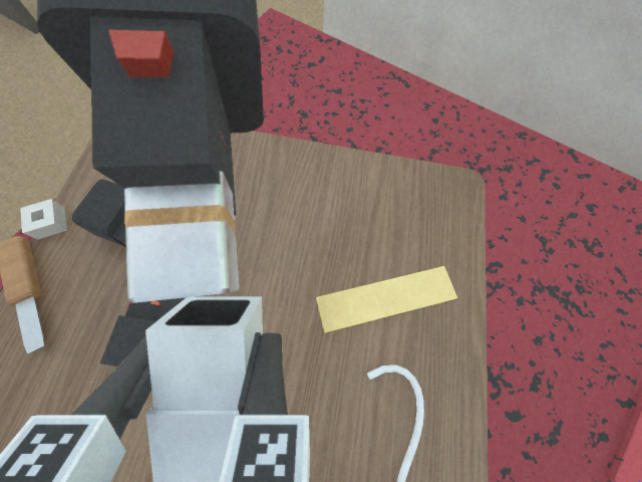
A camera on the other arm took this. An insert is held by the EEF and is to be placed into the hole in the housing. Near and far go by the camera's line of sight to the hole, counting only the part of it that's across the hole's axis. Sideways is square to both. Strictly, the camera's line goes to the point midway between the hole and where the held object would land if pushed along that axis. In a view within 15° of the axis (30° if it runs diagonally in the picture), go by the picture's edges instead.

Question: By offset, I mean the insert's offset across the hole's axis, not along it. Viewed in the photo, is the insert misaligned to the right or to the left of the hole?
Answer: Left
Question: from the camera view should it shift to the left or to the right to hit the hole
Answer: to the right
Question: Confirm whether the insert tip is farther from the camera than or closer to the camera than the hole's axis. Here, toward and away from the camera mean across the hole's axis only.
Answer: Closer
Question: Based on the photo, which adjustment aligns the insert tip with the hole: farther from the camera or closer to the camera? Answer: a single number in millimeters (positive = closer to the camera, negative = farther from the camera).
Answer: -25
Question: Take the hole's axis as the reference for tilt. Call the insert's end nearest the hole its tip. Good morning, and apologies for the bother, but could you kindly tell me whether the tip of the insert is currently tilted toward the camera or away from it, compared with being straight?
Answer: Toward
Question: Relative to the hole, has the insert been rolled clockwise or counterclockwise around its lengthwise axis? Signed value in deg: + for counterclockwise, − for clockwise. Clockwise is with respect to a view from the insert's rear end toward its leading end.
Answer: +9.6
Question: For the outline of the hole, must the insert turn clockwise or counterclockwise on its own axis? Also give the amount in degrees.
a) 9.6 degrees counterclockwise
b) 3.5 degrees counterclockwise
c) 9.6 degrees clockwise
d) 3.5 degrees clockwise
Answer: c
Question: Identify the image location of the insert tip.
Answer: (191, 296)
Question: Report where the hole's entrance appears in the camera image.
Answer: (211, 311)
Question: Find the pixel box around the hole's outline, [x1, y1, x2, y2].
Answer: [161, 299, 252, 325]
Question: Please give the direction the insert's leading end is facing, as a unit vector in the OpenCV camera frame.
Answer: [0.10, 0.99, -0.11]
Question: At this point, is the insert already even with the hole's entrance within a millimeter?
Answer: No
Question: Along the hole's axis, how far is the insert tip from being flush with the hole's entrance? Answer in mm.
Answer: 14 mm
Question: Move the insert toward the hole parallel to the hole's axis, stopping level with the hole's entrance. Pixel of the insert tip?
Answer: (195, 351)
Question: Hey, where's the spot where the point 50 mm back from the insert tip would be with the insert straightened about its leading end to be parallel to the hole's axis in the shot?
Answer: (173, 59)
